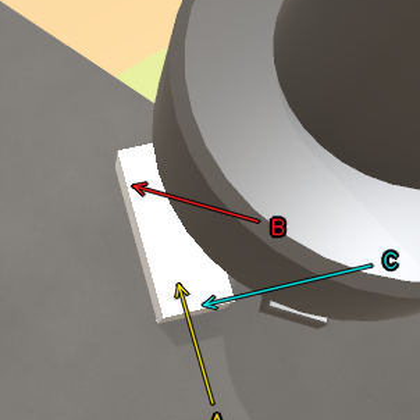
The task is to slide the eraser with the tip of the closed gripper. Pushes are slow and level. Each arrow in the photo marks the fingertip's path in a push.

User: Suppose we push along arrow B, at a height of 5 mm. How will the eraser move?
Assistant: It slides, and turns counterclockwise by about 40° (seen from above).
